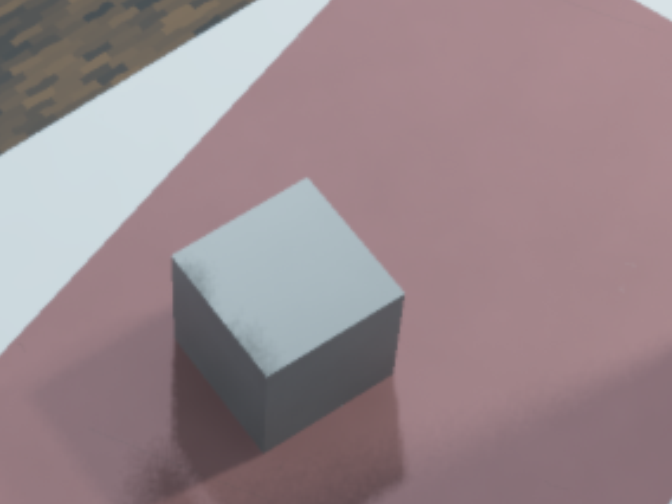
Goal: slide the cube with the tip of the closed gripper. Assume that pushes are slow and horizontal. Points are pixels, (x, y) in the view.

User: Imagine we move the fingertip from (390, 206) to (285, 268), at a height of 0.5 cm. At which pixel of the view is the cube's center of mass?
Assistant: (285, 316)

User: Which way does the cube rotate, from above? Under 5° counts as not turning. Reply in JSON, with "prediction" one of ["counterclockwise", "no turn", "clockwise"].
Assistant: {"prediction": "counterclockwise"}
